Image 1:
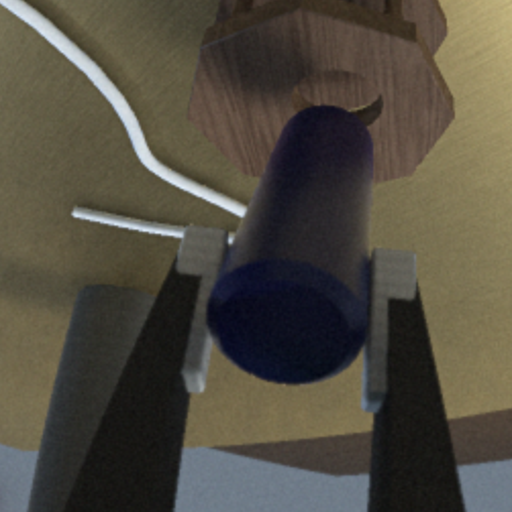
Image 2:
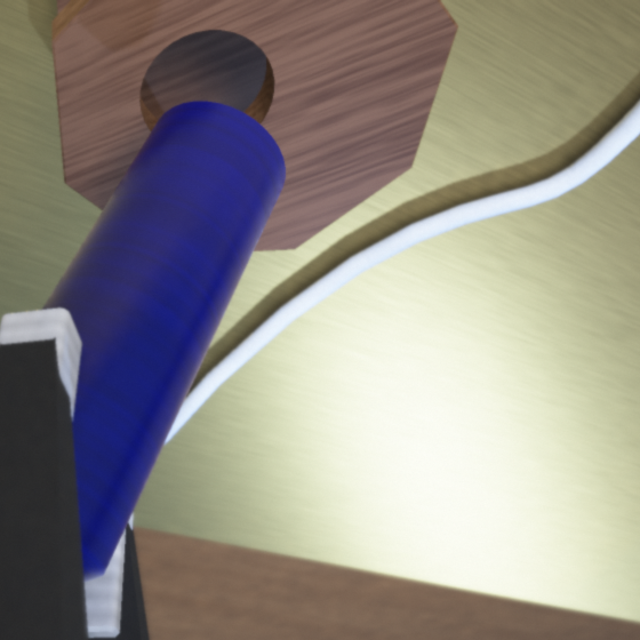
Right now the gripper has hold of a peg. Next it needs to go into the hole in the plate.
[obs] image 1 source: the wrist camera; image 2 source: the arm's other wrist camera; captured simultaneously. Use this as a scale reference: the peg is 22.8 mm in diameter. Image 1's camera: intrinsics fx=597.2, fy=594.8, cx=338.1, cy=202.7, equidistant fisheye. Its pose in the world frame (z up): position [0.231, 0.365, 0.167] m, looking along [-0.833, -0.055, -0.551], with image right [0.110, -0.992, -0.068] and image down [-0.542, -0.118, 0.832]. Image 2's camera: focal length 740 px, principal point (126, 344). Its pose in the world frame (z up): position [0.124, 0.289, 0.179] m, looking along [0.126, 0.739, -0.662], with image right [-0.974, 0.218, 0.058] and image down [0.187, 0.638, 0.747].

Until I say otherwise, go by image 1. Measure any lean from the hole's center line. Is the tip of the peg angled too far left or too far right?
Too far right

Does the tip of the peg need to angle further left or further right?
Further left

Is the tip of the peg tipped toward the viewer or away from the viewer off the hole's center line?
away

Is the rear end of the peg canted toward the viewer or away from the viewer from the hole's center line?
toward
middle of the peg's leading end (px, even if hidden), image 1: (326, 147)
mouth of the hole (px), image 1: (337, 103)
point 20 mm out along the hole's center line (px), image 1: (331, 164)
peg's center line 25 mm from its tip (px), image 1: (315, 192)
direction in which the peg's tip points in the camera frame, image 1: [0.07, -0.45, 0.89]
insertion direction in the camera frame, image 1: [0.07, -0.83, 0.55]
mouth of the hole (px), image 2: (207, 96)
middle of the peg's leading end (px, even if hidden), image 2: (221, 152)
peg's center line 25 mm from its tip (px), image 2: (160, 265)
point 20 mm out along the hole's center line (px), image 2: (223, 163)
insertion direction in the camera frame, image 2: [-0.06, -0.75, 0.66]
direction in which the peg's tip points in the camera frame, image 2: [0.41, -0.78, 0.47]
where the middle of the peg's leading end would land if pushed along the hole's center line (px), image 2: (209, 103)
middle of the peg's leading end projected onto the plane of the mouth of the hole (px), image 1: (331, 102)

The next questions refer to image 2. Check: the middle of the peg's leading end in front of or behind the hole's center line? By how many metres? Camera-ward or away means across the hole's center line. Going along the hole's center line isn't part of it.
0.0016 m behind

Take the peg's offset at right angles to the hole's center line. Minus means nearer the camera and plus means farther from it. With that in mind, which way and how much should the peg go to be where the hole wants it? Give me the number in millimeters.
-1.6 mm

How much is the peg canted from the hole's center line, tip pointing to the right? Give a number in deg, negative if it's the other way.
29.6
